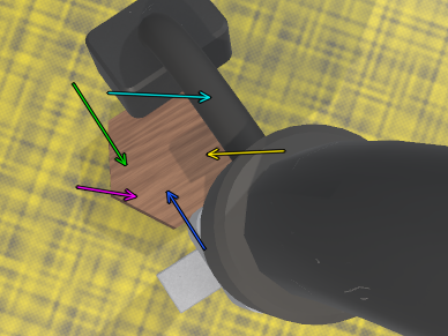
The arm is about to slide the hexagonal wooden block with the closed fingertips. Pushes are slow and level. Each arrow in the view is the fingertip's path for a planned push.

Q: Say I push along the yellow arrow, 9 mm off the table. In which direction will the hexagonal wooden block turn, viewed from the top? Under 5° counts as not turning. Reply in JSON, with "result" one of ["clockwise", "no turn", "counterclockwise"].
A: {"result": "no turn"}
